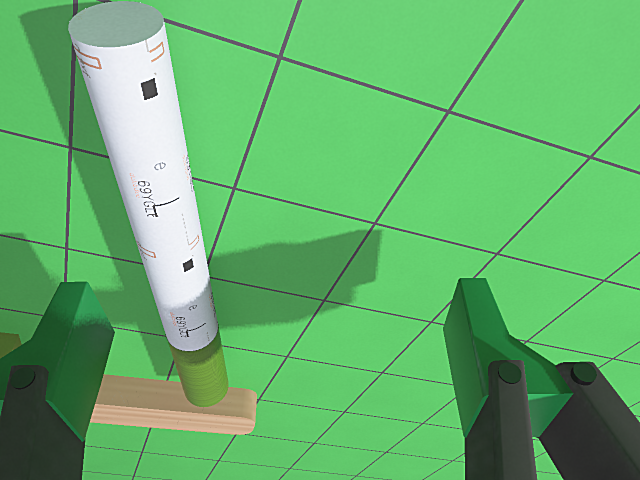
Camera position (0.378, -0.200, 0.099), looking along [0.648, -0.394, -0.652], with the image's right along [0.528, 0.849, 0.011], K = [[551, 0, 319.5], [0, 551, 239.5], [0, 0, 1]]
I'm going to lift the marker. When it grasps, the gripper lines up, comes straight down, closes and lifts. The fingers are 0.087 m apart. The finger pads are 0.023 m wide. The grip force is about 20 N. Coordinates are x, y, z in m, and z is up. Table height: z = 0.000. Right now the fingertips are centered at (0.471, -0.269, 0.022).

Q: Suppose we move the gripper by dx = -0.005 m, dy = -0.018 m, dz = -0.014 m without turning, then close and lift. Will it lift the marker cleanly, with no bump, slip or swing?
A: Yes.

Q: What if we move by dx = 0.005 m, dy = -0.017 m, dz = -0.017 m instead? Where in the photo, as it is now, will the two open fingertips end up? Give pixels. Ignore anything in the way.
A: (88, 284) and (391, 281)

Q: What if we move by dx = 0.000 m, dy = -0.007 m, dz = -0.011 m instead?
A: (93, 282) and (417, 279)
